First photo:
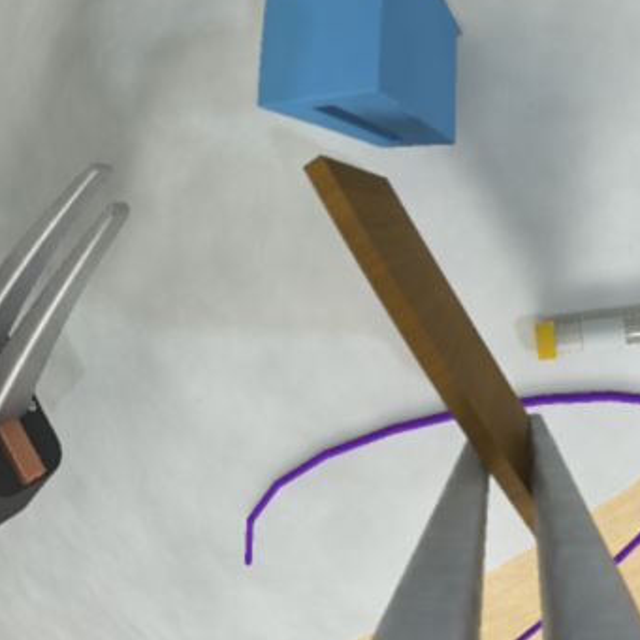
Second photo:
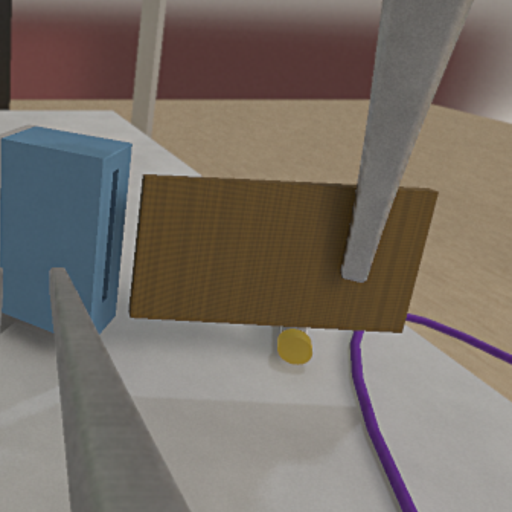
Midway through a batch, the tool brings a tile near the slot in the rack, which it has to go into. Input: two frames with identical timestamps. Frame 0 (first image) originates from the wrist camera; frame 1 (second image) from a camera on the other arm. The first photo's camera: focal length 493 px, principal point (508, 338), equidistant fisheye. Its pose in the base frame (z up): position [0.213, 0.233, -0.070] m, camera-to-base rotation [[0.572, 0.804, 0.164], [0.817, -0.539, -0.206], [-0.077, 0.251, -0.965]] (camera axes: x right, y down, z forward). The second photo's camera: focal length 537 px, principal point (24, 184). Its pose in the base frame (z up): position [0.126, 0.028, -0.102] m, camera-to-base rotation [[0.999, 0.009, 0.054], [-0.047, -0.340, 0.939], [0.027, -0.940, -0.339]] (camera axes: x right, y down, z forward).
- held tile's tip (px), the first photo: (352, 172)
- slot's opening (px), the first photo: (368, 126)
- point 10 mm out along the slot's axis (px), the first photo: (367, 165)
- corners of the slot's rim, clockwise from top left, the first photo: (310, 107), (332, 104), (407, 139), (391, 140)
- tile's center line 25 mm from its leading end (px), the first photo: (402, 257)
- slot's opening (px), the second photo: (110, 238)
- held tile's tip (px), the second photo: (136, 247)
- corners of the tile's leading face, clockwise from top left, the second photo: (142, 173), (144, 177), (130, 318), (128, 311)
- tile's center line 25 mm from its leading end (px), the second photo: (205, 251)
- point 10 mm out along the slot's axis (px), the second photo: (135, 245)
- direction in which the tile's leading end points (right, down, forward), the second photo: [-1.00, -0.05, 0.02]
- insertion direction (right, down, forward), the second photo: [-0.84, -0.20, 0.50]
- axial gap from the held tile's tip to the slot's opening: 11.8 mm
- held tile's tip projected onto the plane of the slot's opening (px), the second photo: (106, 239)
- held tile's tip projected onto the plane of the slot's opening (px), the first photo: (353, 127)
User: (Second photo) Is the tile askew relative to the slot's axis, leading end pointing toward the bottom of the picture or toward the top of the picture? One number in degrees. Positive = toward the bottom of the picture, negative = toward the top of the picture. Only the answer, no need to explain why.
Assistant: 13
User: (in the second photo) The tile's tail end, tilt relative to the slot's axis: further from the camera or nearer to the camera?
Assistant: further
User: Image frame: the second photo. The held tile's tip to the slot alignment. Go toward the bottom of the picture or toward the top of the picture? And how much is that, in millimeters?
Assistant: 0.8 mm up
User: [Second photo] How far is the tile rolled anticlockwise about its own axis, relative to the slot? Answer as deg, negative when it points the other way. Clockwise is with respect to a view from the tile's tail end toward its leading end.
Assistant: -4
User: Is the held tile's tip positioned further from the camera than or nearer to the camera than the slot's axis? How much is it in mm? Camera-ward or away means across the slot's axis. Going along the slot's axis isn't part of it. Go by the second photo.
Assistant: 3.7 mm nearer
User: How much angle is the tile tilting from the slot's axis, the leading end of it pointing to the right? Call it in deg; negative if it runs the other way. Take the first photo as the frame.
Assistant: -28
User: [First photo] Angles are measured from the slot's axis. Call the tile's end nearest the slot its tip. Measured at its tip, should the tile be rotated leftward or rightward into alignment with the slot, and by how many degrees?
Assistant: Rightward, 28°
